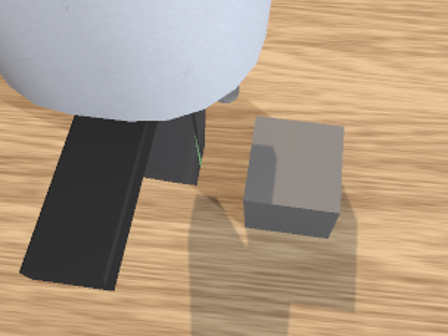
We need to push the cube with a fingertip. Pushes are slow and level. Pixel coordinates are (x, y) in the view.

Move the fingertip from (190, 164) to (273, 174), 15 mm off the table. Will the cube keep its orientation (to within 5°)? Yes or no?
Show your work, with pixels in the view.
In the view, it goes mostly right.
The center of mass is at (292, 178).
The push's line passes through the center of mass.
Pushing right, through the center of mass, slides it with almost no turn.
Answer: Yes
